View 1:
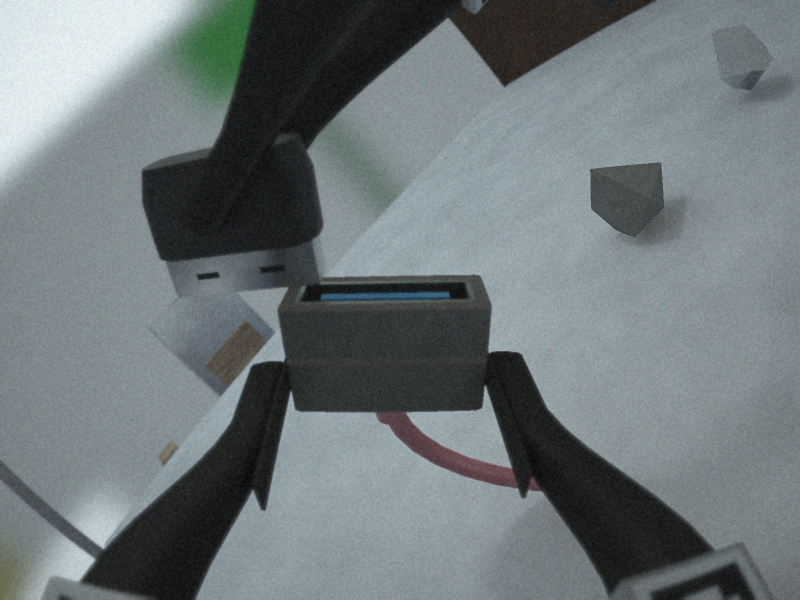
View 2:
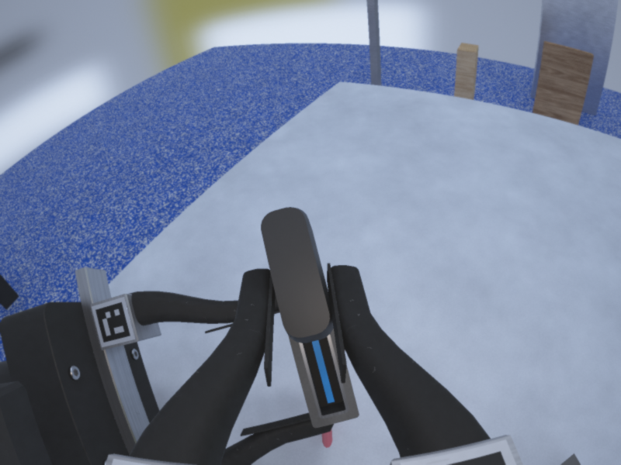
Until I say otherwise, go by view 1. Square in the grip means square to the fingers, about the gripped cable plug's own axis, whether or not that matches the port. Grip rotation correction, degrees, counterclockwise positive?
-11°

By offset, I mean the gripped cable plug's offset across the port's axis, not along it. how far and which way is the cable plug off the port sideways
25.3 mm left

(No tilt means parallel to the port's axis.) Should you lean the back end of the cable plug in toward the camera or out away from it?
away

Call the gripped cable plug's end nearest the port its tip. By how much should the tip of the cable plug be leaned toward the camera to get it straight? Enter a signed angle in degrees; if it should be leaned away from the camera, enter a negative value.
4°

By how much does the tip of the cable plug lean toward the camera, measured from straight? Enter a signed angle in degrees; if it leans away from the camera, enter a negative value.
-4°

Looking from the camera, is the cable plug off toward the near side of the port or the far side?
Far side

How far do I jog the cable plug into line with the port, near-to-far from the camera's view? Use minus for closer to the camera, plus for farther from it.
-7.4 mm

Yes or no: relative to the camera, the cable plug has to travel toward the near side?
Yes

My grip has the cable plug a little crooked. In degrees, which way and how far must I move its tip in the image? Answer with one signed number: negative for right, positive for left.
5°

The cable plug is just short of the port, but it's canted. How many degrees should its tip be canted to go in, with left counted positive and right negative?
+5°
